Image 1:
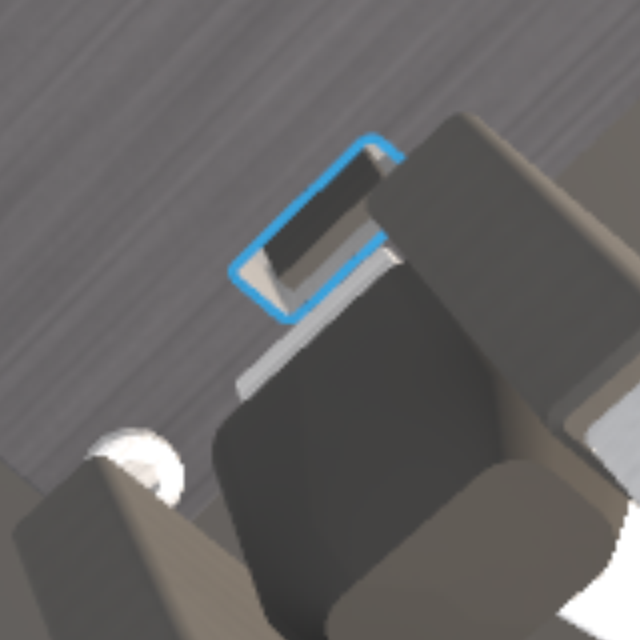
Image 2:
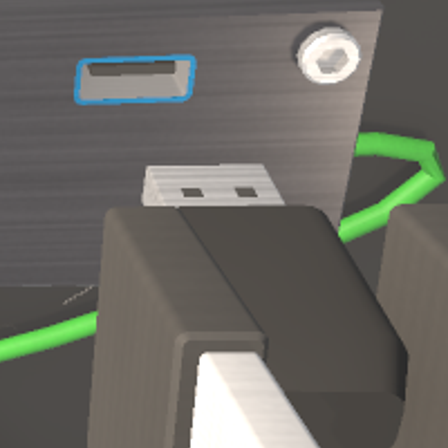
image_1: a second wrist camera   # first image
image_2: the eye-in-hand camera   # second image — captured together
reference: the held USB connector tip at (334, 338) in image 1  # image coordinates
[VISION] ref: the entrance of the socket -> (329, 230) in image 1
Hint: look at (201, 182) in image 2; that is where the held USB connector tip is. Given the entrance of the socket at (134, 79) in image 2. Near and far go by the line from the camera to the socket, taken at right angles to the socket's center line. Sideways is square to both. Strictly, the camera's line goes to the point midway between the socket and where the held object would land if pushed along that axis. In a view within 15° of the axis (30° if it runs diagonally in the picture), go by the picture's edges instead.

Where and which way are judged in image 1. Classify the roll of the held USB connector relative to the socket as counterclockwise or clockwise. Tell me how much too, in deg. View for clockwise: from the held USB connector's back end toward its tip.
0.9° clockwise
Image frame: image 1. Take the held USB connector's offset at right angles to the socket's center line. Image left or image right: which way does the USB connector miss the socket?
Image left
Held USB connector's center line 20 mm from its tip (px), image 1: (393, 448)
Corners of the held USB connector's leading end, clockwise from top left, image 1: (232, 382), (381, 243), (438, 292), (288, 430)
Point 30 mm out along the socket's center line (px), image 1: (411, 368)
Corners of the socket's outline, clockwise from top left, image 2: (82, 63), (190, 59), (185, 96), (79, 99)
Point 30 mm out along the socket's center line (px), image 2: (199, 214)
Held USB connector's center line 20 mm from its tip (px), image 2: (254, 291)
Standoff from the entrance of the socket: 21.3 mm
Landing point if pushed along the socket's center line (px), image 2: (155, 90)
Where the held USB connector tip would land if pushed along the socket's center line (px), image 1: (284, 243)
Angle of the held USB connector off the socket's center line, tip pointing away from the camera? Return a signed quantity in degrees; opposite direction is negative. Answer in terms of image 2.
-0.1
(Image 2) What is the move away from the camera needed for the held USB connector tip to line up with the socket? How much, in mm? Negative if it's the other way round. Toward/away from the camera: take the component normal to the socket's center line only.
-2.5
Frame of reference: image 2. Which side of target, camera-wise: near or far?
Far.
